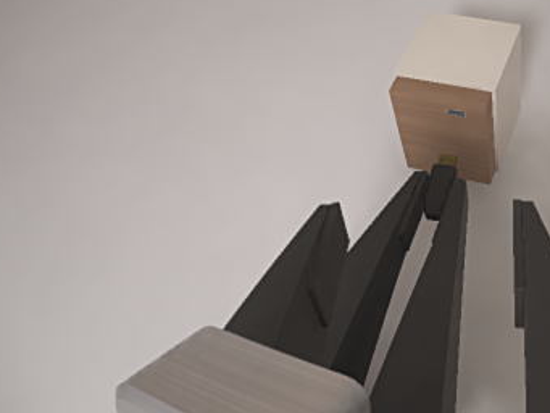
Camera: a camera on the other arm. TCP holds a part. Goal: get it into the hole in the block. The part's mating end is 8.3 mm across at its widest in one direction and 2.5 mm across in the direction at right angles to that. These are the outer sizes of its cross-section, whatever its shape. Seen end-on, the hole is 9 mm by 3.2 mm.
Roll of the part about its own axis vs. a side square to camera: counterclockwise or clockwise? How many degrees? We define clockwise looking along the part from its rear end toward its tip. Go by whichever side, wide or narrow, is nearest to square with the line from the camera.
Can't tell exactly from this view: somewhere between 2° clockwise and 32° counterclockwise. A closer look or another angle would help.
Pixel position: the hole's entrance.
(456, 113)
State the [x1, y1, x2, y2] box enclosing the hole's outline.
[446, 109, 465, 116]
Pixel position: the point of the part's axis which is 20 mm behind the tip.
(438, 194)
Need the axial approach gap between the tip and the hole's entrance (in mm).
24.2
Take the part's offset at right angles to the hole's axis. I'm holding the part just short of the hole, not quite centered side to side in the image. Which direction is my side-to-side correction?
Leftward.
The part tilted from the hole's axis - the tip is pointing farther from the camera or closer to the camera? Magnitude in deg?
2° farther
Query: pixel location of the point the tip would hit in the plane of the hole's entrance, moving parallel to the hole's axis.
(465, 115)
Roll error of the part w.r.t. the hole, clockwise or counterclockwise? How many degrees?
Can't tell exactly from this view: somewhere between 21° clockwise and 12° counterclockwise. A closer look or another angle would help.
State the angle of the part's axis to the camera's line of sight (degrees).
54
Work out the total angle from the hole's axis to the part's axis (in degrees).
7
